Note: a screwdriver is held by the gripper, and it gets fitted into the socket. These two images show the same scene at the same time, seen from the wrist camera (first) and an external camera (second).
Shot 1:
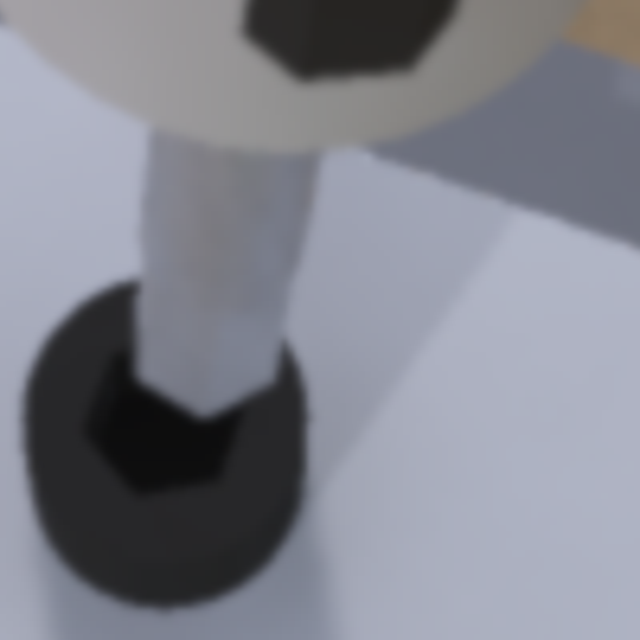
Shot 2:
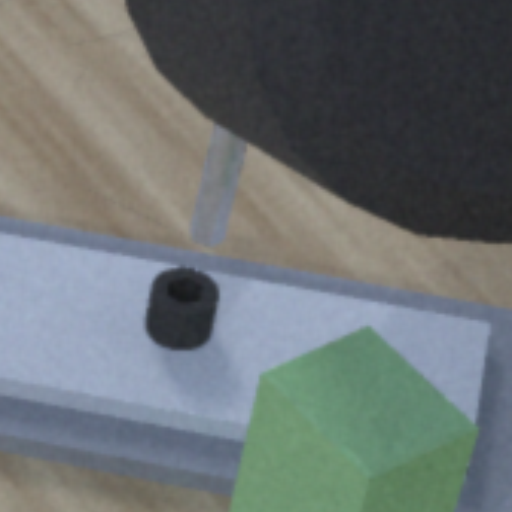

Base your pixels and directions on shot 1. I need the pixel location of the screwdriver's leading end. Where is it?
(205, 342)
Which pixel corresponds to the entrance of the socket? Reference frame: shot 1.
(164, 416)
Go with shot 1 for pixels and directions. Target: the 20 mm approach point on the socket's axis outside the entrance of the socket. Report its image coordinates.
(156, 236)
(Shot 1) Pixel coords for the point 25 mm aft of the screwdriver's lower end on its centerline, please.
(250, 45)
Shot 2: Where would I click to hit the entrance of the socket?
(185, 290)
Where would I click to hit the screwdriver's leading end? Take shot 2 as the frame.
(206, 237)
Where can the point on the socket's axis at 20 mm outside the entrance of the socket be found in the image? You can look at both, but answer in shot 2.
(207, 174)
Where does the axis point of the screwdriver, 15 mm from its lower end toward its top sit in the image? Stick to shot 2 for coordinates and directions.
(228, 144)
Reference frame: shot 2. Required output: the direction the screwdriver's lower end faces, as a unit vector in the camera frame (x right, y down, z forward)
[-0.05, 0.67, 0.74]
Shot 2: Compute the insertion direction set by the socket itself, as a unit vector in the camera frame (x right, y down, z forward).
[0.00, 0.63, 0.78]
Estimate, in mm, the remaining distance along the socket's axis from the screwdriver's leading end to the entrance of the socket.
9 mm
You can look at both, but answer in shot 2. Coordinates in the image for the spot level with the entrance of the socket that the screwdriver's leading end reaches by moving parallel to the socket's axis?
(195, 291)
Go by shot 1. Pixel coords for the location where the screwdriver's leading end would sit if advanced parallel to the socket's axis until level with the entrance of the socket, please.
(207, 422)
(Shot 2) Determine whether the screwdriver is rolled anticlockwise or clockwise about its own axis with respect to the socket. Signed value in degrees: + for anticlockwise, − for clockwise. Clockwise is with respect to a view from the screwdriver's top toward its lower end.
19
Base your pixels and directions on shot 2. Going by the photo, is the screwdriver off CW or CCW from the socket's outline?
It's off 19° CCW.
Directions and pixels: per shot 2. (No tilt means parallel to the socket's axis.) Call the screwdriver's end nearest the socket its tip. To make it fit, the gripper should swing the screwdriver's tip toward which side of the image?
Right
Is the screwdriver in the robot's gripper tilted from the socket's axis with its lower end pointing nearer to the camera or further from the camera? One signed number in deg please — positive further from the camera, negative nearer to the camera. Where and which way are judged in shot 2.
-3
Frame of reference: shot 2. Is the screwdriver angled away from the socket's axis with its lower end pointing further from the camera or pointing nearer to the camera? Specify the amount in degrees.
nearer, 3°
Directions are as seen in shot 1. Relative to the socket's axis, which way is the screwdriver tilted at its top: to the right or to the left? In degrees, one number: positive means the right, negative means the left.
3
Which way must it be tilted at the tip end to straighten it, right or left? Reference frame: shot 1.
right
